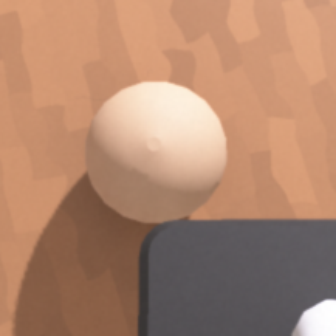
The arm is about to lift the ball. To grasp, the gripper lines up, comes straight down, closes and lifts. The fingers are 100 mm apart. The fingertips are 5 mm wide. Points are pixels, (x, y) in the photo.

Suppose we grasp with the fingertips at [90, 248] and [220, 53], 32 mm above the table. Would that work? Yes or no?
Yes
